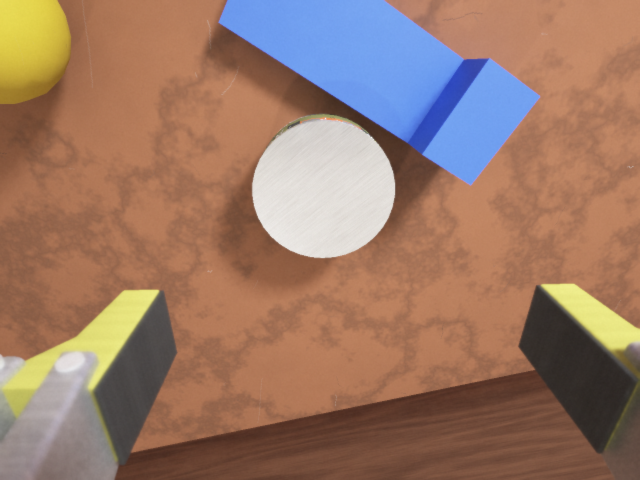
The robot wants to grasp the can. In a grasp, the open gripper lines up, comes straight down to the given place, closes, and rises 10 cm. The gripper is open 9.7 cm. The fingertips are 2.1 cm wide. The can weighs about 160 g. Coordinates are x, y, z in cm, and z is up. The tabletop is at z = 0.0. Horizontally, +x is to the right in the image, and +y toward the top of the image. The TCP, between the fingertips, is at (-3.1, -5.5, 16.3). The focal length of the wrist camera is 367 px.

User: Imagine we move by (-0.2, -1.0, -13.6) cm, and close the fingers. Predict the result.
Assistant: It's held firmly, and lifts cleanly.

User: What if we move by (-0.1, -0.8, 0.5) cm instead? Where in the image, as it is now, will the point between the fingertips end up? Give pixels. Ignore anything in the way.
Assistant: (349, 354)

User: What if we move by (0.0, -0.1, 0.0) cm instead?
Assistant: (350, 322)

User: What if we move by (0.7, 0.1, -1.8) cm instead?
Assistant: (367, 280)

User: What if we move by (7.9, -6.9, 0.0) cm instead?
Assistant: (565, 472)

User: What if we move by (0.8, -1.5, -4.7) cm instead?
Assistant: (356, 276)

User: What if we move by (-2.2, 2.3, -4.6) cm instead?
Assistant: (279, 188)

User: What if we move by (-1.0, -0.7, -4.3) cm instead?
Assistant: (313, 264)
